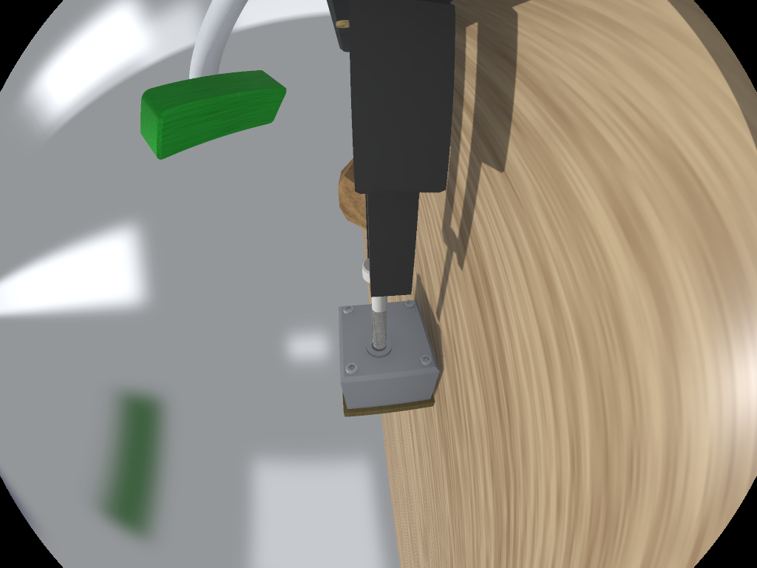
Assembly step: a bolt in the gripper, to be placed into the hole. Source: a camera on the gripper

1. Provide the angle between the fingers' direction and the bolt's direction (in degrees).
0
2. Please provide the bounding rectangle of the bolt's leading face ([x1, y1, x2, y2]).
[373, 338, 386, 349]
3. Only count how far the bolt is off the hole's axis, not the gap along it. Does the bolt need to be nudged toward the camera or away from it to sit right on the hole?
Away from it
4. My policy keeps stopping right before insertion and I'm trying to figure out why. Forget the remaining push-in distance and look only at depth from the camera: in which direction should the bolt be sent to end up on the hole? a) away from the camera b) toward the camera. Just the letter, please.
a
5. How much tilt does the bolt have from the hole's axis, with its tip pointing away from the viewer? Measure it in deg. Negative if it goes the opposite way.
0
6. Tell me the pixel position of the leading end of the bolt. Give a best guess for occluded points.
(379, 343)
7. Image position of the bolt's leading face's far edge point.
(379, 338)
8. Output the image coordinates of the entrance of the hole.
(379, 345)
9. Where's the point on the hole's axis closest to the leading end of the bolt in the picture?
(378, 339)
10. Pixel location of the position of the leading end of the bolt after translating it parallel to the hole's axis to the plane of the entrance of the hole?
(379, 350)
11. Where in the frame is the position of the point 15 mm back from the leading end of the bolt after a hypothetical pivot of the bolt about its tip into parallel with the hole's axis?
(379, 321)
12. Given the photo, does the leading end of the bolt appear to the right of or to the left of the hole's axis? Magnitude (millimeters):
0.4 mm right
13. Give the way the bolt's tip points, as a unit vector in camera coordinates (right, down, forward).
[0.01, 0.77, 0.63]
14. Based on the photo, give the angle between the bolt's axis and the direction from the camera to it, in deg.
38
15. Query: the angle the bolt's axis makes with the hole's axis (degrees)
0
